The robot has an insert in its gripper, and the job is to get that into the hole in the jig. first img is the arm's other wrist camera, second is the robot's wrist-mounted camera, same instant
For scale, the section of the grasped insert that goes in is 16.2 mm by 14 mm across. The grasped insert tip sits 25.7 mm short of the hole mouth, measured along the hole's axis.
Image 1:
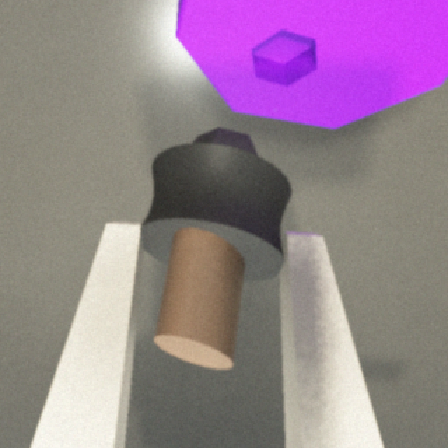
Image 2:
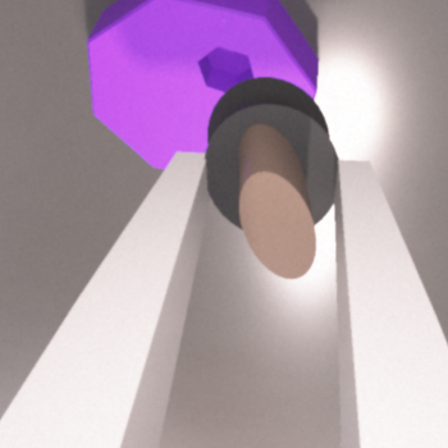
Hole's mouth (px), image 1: (284, 59)
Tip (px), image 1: (226, 143)
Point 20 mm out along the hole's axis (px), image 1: (293, 114)
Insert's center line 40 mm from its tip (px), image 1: (197, 336)
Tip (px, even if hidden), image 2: (267, 126)
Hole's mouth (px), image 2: (226, 71)
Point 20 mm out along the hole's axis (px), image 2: (215, 118)
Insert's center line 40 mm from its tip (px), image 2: (278, 219)
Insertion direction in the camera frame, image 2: [0.07, -0.76, 0.64]
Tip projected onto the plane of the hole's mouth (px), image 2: (275, 63)
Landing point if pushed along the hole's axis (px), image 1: (224, 70)
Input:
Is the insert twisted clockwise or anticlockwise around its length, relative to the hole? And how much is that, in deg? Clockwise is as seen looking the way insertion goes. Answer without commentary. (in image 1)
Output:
Anticlockwise, 6°
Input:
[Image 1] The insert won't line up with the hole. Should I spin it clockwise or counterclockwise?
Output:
Spin it 6° clockwise.
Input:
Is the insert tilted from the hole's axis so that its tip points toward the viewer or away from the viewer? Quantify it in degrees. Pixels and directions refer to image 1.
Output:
Toward, 15°
